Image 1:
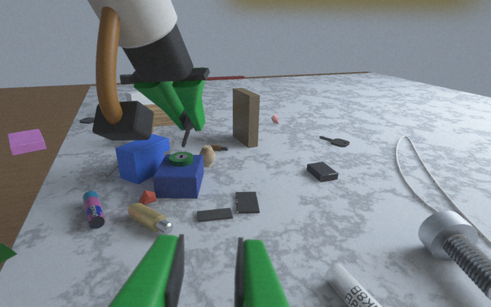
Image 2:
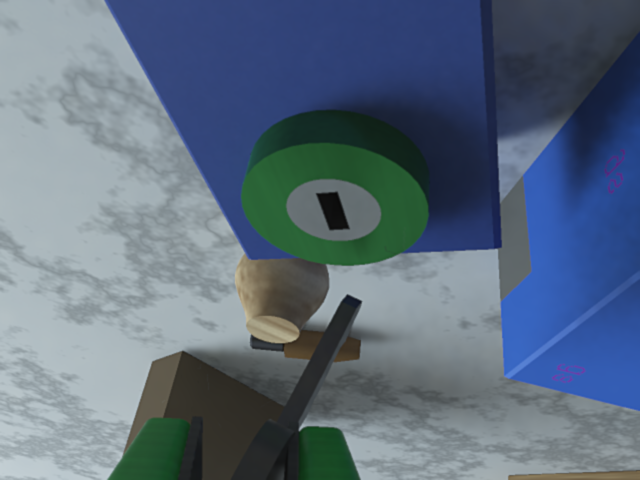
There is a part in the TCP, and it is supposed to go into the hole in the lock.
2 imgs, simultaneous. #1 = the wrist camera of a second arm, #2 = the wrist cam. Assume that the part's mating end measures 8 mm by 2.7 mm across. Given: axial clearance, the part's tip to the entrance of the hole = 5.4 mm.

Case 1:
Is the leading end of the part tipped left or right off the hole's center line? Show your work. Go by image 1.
Leading end at (183, 146)
30 mm back along its center line: (189, 124)
If it were straight, that would be at (181, 123)
The difference has a component of 8.4 px right
At about 0.87 px/mm, that's 8.4 / 0.87 = 9.7 mm
Its rear end leans asin(9.7 / 30) = 19° that way, so its leading end points left
Final answer: Left
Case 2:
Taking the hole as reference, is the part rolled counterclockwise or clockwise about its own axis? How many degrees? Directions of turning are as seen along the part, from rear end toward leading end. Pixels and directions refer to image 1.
19° clockwise
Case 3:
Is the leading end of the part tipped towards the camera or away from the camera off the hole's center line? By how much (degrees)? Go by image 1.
5° away
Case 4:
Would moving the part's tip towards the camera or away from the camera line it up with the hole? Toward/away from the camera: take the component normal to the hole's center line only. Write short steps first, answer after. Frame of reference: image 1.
Image 1: leading end at (183, 146), hole at (181, 156)
Image 2: leading end at (354, 300), hole at (333, 211)
Let g be the gap along the axis, d the offset away from image 1's camera, and s the offset to the right in image 1
s ≈ 3.1 mm
In image 1 it looks 11.4 mm out along the axis: 0.91 g + 0.42 d = 11.4
In image 2 it looks 5.4 mm across the axis (right is positive): 0.52 d - 0.86 s = 5.4
Solving: g = 5.4 mm, d = 15.5 mm
Final answer: Towards
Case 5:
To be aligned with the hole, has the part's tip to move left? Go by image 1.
Yes
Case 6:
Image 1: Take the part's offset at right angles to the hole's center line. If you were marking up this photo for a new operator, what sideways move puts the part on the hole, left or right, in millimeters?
Left, 3.1 mm
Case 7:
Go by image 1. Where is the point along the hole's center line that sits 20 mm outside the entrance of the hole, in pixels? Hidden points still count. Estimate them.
(180, 140)
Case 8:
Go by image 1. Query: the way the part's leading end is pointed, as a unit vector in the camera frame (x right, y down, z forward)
[-0.35, 0.85, 0.39]
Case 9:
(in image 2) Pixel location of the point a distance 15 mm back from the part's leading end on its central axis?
(312, 380)
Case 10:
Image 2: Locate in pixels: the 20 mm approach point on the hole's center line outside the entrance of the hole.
(315, 330)
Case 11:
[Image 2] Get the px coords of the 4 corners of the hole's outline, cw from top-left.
(315, 192), (337, 191), (350, 229), (329, 230)
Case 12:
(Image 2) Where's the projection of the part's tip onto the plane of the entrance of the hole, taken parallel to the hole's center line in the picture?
(357, 273)
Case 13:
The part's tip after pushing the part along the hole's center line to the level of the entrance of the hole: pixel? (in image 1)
(183, 151)
